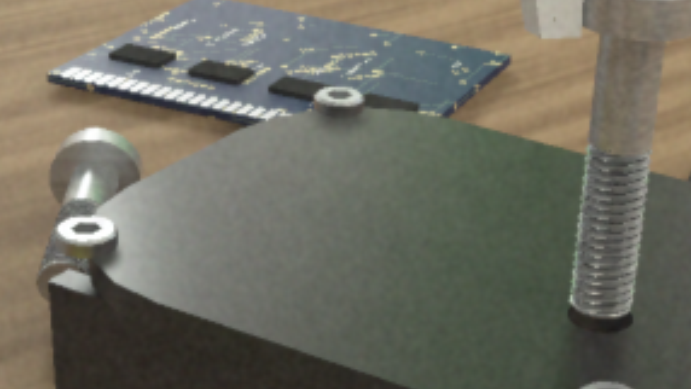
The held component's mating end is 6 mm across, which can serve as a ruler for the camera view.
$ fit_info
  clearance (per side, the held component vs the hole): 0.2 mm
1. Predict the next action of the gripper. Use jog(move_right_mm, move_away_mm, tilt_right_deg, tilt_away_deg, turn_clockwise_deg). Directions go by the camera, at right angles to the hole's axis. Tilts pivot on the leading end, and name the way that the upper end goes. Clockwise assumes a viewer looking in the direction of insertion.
jog(0.1, 0.1, 0, 0, 0)
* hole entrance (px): [600, 316]
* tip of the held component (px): [600, 304]
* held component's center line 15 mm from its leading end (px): [618, 159]
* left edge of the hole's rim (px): [567, 312]
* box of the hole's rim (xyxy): [567, 300, 633, 332]
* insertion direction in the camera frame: [-0.08, 0.89, 0.45]
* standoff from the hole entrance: 1 mm
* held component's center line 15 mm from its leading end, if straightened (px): [617, 159]
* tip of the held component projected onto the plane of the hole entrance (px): [599, 316]
